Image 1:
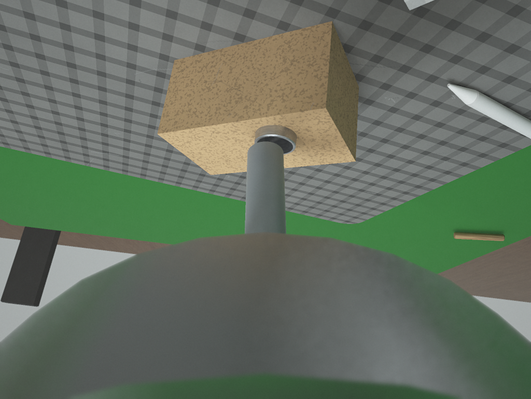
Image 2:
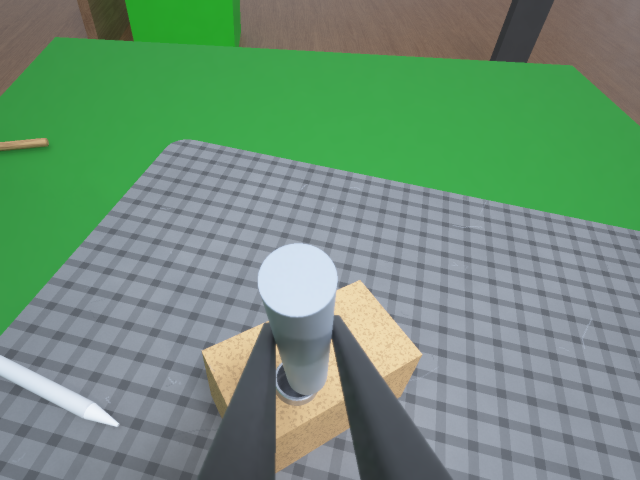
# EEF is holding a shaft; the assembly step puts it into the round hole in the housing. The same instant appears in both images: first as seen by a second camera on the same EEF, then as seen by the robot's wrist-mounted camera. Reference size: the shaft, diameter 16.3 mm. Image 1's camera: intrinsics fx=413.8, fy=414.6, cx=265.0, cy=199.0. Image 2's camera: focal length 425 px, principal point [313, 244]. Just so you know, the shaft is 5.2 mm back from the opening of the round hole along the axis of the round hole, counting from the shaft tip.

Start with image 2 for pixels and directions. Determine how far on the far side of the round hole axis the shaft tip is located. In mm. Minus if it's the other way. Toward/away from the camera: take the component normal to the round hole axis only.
0
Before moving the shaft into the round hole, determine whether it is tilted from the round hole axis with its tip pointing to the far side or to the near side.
far side
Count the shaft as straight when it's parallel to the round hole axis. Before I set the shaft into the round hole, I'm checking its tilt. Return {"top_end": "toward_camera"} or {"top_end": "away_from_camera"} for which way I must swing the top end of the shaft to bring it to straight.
{"top_end": "away_from_camera"}
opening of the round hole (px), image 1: [274, 145]
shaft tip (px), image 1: [265, 154]
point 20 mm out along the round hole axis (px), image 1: [270, 186]
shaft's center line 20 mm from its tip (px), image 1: [265, 189]
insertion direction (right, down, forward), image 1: [0.11, -0.93, 0.35]
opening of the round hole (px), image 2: [297, 377]
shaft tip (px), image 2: [307, 373]
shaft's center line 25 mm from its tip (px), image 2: [305, 359]
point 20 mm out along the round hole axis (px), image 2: [299, 353]
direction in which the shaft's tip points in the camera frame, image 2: [0.01, 0.47, 0.88]
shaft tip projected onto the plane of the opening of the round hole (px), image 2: [306, 379]
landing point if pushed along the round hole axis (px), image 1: [266, 143]
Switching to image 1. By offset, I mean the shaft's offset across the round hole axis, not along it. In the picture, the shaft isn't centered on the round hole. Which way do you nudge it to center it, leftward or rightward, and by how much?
Rightward, 4 mm
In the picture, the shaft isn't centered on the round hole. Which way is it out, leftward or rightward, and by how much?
Leftward, 4 mm
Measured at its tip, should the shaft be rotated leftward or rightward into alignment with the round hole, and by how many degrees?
Rightward, 6°
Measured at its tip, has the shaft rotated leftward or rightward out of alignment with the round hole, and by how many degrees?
Leftward, 6°
